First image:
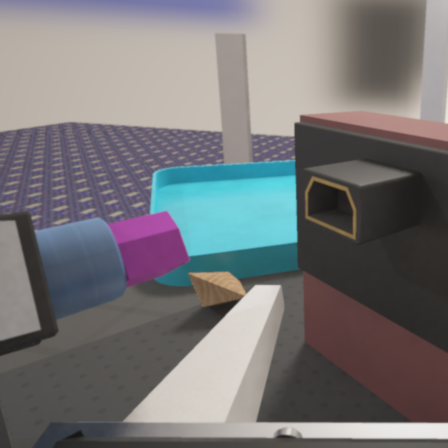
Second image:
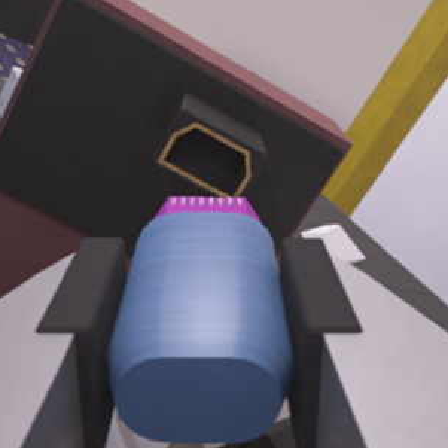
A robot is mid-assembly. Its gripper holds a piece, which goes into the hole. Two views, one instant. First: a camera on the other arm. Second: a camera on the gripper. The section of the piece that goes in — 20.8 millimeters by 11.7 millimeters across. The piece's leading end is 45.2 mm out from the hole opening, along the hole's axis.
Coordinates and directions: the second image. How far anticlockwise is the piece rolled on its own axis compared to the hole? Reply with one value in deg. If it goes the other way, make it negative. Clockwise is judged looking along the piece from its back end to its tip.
29.6

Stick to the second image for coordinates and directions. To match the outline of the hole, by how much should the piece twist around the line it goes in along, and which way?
Clockwise, 29.6°.

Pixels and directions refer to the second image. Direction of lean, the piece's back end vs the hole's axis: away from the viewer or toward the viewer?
away

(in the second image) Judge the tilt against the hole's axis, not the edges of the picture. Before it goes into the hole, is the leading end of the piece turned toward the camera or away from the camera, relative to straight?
toward

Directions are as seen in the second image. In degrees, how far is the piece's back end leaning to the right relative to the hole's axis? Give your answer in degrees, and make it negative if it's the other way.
-0.3

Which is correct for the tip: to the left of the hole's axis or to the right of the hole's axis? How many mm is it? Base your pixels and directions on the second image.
0 mm
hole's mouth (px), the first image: (329, 205)
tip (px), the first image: (167, 243)
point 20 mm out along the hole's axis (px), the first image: (268, 220)
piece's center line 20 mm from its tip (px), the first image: (60, 273)
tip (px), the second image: (206, 224)
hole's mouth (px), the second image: (209, 160)
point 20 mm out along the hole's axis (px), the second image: (208, 184)
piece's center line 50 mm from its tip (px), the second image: (198, 389)
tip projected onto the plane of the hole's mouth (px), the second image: (209, 160)
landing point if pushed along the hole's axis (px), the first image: (329, 205)
